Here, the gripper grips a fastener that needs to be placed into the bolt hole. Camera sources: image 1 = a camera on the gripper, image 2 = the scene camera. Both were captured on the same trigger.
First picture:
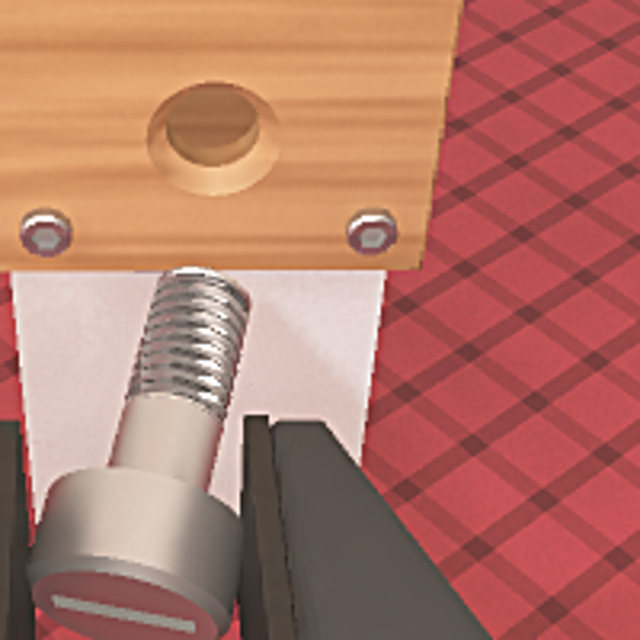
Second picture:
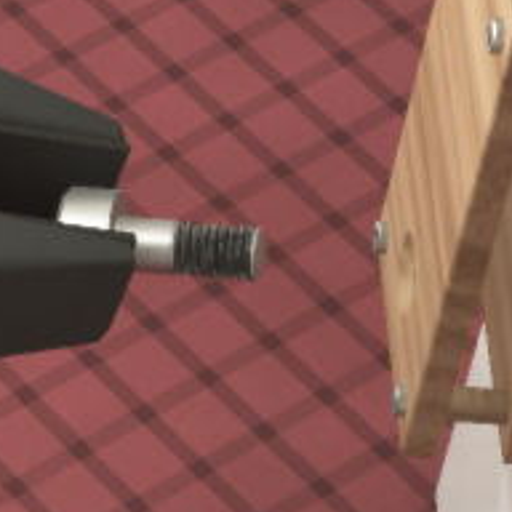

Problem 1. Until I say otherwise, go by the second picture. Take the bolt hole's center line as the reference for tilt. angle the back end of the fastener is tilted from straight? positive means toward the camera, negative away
-19.8°

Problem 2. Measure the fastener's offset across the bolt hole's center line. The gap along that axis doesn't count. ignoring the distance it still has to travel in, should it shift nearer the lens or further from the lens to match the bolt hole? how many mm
nearer the lens, 0.8 mm

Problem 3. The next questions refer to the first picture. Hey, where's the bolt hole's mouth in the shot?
x=214, y=140

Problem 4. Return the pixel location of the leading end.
x=204, y=293

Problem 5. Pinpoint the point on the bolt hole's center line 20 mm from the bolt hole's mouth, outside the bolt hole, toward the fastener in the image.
x=224, y=293

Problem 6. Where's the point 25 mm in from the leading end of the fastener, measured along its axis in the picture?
x=133, y=577

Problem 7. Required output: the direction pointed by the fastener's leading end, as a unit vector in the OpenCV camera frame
[0.19, -0.88, 0.44]

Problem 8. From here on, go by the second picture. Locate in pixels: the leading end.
x=260, y=254

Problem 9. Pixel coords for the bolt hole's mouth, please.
x=406, y=273

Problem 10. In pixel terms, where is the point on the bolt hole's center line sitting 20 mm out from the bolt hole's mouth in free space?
x=263, y=264

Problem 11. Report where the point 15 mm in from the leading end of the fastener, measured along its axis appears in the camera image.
x=154, y=246

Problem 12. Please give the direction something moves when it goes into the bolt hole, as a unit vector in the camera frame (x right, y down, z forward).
[1.00, 0.06, -0.01]

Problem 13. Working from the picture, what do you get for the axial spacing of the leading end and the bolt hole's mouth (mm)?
20.4 mm

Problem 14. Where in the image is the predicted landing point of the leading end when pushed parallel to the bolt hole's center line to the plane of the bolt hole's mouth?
x=405, y=263

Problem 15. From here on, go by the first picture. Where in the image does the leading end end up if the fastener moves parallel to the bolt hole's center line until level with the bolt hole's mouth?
x=196, y=137
